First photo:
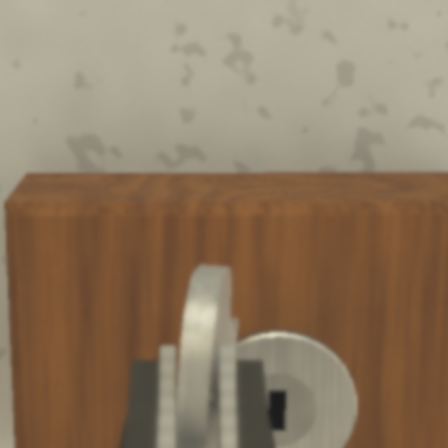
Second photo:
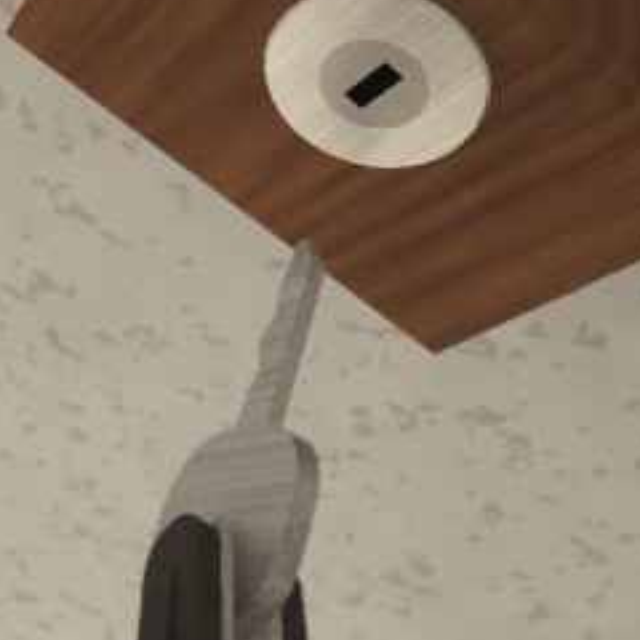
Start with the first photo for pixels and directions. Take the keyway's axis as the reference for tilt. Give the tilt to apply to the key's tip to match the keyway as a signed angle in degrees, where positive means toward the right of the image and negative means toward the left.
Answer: -5°

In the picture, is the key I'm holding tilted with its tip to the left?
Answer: No

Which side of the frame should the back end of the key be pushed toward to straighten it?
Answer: Right

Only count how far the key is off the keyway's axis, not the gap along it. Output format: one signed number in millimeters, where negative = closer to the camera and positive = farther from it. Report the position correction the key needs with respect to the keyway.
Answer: 18.1

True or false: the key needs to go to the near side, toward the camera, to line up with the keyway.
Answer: False

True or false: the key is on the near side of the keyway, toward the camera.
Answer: True

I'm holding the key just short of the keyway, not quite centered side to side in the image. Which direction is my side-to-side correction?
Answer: Rightward.

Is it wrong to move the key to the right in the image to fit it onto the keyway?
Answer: No

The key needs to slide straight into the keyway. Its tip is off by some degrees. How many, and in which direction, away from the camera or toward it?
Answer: 10 degrees, away from the camera.

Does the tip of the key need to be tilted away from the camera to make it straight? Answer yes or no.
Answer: no

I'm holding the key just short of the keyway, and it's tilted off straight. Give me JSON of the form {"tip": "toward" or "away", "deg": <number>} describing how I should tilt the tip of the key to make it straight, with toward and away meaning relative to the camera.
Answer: {"tip": "toward", "deg": 10}
